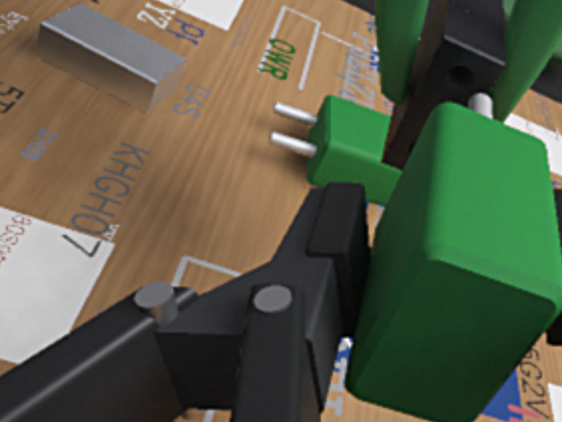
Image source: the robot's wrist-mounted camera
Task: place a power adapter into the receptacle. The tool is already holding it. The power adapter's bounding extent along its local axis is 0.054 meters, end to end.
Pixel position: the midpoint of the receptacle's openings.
[439, 116]

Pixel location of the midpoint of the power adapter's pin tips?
[459, 141]

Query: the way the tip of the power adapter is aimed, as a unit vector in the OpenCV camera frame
[0.05, -0.60, 0.80]

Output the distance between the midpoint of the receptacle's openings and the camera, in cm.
14.0 cm

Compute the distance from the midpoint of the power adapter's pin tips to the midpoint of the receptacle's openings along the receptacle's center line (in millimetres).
5 mm

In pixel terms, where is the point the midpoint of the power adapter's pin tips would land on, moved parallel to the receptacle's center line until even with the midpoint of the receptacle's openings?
[460, 128]

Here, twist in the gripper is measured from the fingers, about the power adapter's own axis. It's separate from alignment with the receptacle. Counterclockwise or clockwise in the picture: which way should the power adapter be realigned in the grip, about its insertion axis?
counterclockwise

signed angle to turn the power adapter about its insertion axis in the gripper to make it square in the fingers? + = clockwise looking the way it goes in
-23.6°

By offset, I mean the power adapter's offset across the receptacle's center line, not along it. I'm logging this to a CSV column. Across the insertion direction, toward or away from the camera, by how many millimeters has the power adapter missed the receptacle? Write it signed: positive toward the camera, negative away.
-2

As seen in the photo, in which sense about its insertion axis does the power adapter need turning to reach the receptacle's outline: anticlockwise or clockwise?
clockwise

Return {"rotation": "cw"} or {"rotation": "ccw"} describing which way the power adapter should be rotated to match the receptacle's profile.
{"rotation": "cw"}

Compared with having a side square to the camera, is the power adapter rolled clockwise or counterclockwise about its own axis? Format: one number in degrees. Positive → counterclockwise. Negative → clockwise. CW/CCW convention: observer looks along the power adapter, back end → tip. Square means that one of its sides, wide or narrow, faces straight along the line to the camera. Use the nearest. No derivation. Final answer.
-21.2
